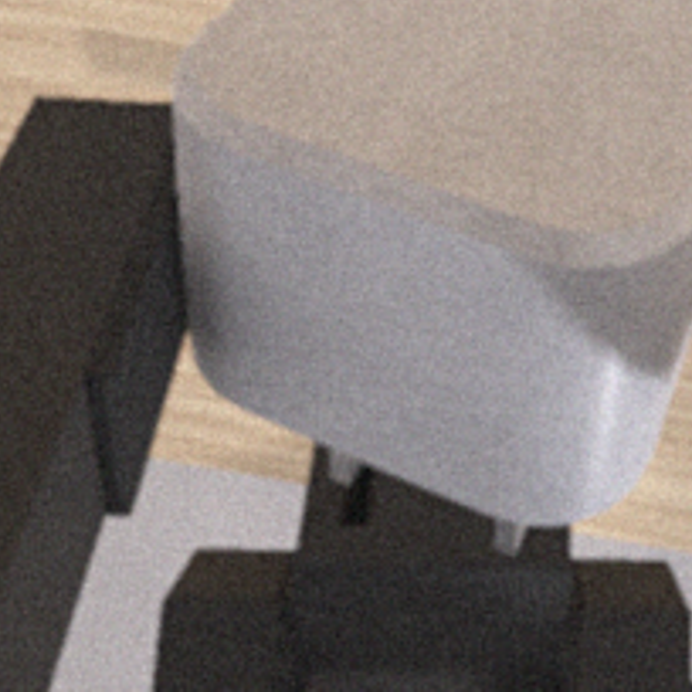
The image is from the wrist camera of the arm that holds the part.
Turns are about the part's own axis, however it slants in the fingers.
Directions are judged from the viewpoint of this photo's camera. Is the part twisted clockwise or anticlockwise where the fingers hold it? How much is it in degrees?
21° clockwise
